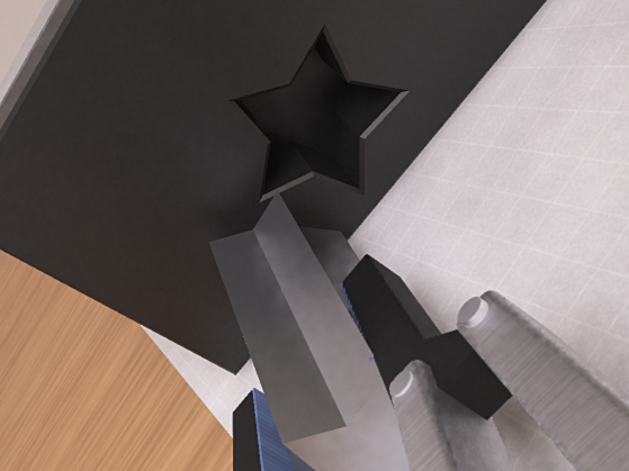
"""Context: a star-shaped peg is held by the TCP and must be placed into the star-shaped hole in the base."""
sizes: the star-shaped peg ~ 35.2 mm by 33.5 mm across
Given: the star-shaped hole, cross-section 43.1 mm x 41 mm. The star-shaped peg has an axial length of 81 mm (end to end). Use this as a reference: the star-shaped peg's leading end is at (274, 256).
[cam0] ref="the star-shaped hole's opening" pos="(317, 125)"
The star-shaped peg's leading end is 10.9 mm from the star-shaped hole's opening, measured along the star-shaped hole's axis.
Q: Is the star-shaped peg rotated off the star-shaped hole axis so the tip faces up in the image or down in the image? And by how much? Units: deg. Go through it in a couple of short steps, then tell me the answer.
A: Tip at (274, 256)
50 mm back along its center line: (327, 363)
If it were straight, that would be at (323, 357)
The difference has a component of 6.9 px down in the image
At about 3.93 px/mm, that's 6.9 / 3.93 = 1.8 mm
Its back end leans asin(1.8 / 50) = 2° that way, so its tip points up in the image
So: Up, 2°
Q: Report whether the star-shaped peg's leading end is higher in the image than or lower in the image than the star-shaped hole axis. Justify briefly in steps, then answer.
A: Tip at (274, 256), star-shaped hole at (317, 125)
Gap along the axis ≈ 10.9 mm
Pushed straight in, it lands at (265, 239)
Its miss has a component of 112.0 px down in the image
Scale that way ≈ 3.6 px/mm
Offset = 112.0 / 3.6 = 31.1 mm
So: Lower
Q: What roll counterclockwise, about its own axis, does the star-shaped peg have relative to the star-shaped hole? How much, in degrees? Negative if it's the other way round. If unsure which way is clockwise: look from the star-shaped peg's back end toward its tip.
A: 0
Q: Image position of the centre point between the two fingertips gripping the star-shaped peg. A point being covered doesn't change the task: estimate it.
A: (312, 349)
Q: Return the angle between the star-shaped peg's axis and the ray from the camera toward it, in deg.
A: 31°
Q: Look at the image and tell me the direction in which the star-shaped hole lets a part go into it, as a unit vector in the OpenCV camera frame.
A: [-0.11, -0.55, 0.83]
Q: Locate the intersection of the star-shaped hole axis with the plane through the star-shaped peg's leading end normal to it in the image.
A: (328, 138)
